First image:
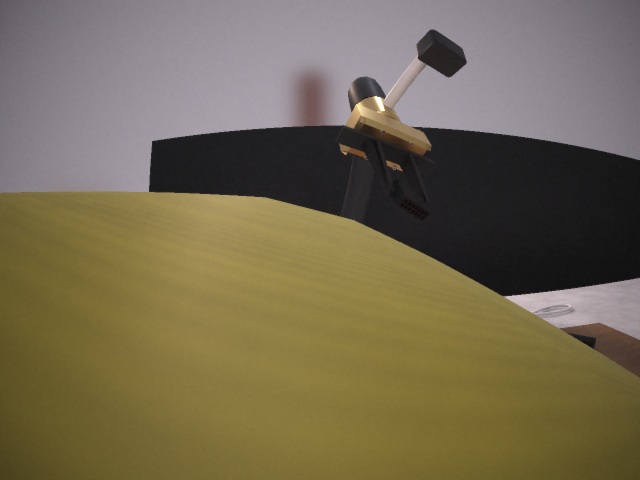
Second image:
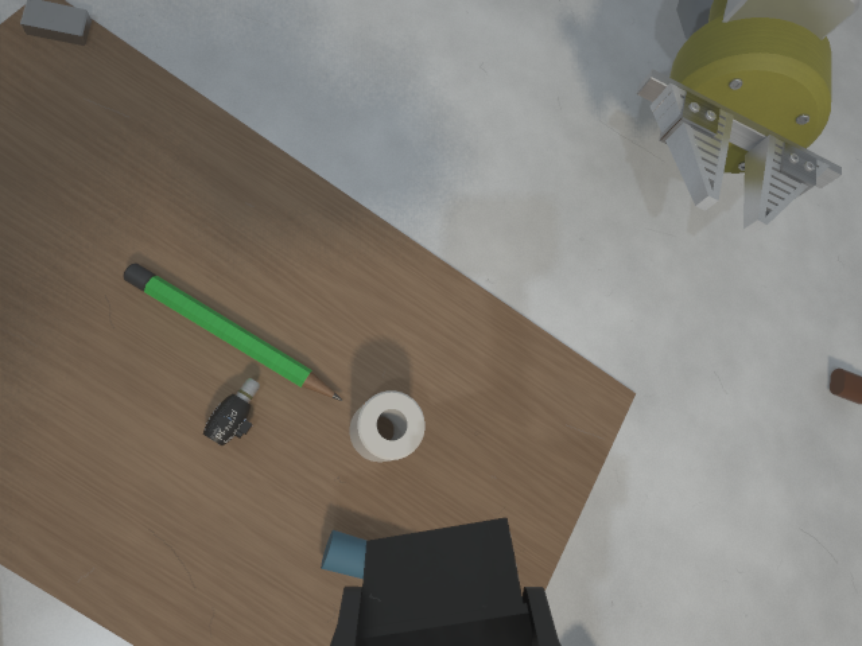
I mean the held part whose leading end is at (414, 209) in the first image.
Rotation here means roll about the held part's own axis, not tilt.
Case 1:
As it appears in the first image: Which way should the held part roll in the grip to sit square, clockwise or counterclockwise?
counterclockwise
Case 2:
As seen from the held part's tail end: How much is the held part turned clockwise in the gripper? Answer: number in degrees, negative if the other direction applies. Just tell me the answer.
-13.1
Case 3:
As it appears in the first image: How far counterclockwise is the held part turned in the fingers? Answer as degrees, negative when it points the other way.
-13.1
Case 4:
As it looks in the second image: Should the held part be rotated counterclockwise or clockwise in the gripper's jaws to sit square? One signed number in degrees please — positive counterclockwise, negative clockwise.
-13.1
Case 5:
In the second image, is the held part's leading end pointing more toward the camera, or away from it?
away
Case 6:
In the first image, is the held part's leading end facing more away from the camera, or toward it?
toward
